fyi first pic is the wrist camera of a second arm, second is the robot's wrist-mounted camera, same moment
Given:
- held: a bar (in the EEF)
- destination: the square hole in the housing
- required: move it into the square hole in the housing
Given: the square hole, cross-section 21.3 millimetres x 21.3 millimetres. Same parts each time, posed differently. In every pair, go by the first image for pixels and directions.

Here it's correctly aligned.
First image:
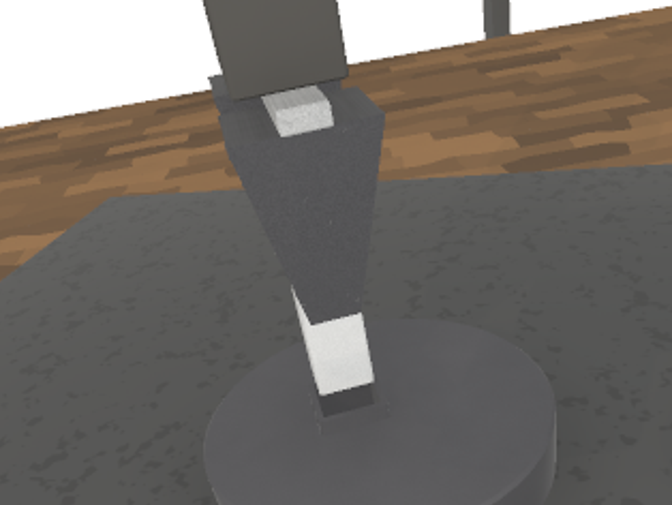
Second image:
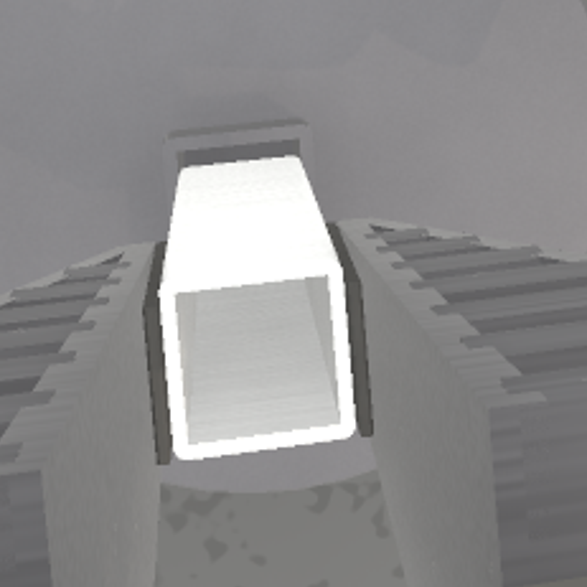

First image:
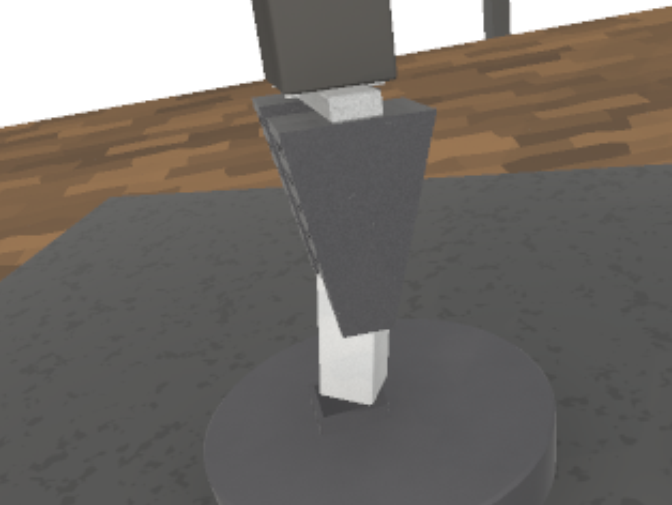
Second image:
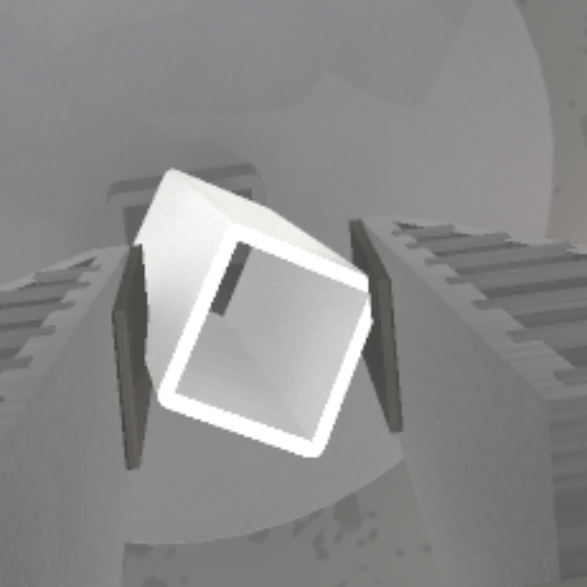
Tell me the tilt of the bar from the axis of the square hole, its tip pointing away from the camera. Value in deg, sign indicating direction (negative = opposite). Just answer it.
4.4

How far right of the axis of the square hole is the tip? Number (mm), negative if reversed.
3.6
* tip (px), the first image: [354, 383]
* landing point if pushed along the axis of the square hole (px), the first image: [356, 392]

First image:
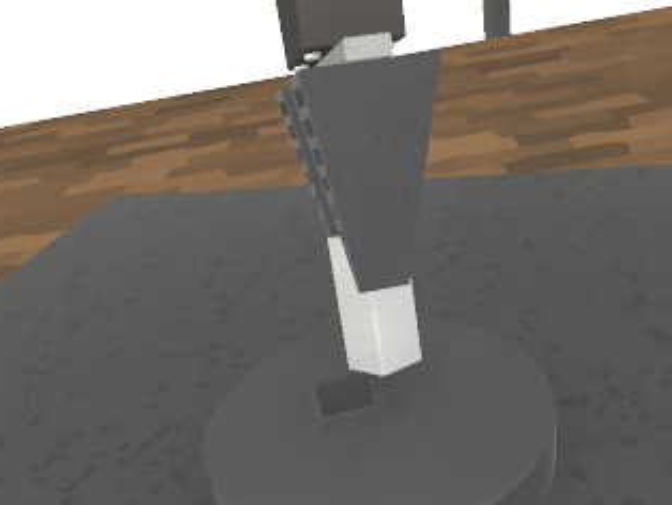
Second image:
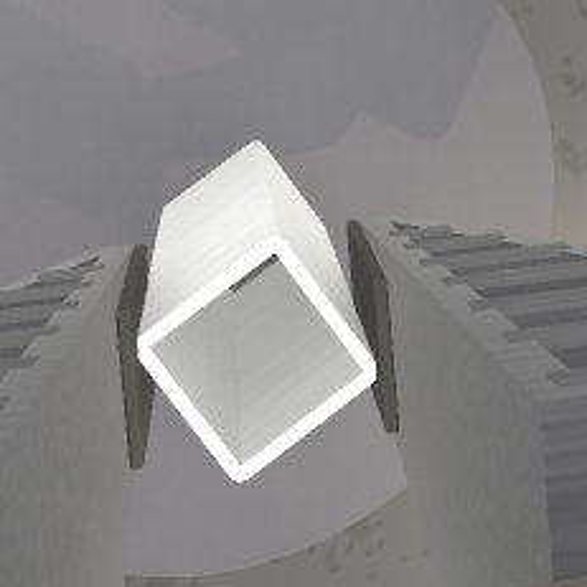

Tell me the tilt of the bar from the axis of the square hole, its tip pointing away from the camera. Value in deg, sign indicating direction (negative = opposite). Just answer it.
-15.7

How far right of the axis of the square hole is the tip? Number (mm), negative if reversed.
16.2
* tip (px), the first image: [385, 363]
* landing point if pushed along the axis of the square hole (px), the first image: [388, 380]

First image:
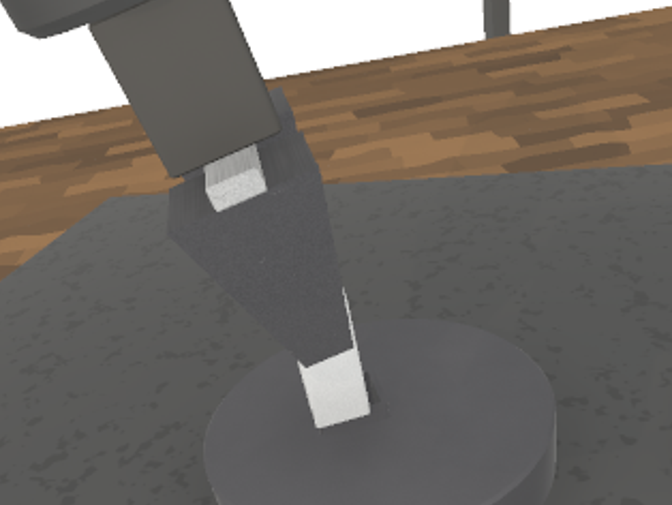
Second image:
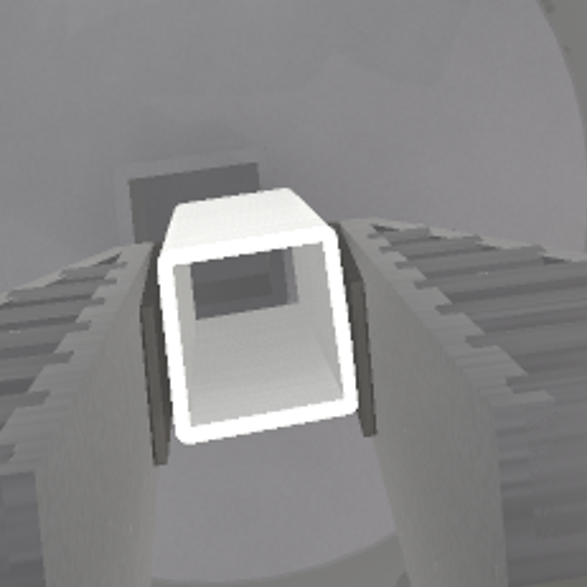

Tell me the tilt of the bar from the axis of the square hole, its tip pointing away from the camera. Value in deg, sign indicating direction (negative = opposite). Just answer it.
2.0

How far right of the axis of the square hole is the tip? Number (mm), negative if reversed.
-3.7
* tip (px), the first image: [338, 404]
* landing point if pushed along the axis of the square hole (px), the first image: [338, 406]

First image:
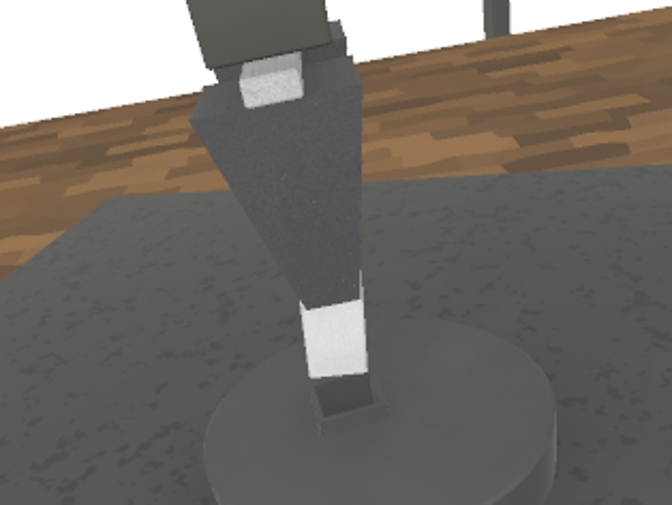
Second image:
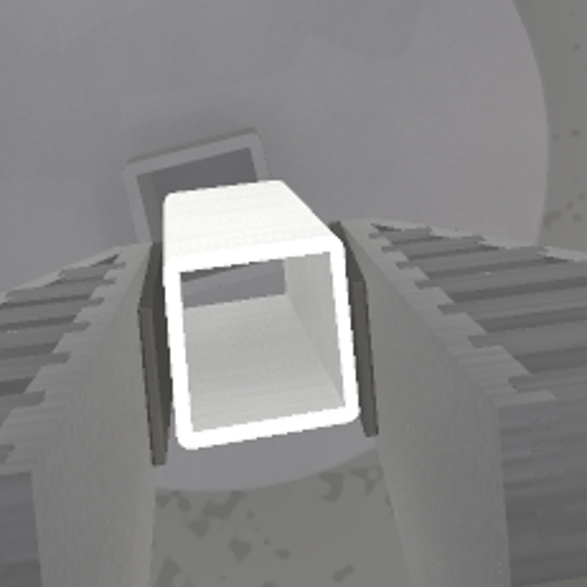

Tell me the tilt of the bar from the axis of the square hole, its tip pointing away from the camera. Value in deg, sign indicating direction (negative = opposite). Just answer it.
4.6

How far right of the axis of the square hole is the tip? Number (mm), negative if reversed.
-0.6
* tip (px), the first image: [337, 357]
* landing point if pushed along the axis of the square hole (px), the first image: [346, 400]
